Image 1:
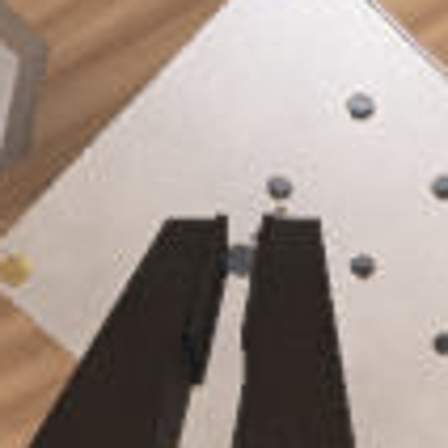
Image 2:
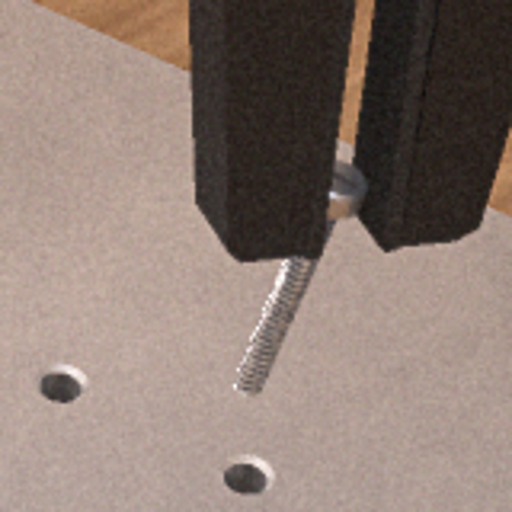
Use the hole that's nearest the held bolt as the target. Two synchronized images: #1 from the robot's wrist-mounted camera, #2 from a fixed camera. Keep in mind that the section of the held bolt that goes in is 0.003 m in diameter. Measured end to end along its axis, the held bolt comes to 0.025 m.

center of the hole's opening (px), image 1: (278, 190)
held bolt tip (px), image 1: (282, 214)
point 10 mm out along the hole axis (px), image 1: (273, 204)
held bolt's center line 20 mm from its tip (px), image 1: (250, 251)
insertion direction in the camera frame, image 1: [0.00, -0.21, 0.98]
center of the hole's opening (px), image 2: (246, 474)
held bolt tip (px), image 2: (246, 387)
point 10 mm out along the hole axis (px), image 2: (266, 400)
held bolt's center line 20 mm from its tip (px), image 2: (319, 219)
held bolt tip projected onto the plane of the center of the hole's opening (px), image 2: (227, 463)
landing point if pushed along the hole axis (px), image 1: (287, 199)
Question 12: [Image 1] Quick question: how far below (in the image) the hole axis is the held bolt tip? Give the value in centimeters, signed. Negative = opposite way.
0.17
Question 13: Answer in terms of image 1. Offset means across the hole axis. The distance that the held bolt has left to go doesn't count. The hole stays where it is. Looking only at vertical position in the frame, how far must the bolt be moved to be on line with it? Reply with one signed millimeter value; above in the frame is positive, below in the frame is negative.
+1.7 mm
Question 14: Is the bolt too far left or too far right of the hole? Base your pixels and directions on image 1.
right
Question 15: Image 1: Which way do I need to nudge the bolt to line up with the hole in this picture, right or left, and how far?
Left, 1.5 mm
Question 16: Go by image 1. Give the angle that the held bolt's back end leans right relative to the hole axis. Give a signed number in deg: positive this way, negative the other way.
-9
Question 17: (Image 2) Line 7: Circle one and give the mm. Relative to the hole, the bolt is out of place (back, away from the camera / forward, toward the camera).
Back, away from the camera, 0.9 mm
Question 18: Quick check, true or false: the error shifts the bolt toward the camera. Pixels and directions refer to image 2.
False
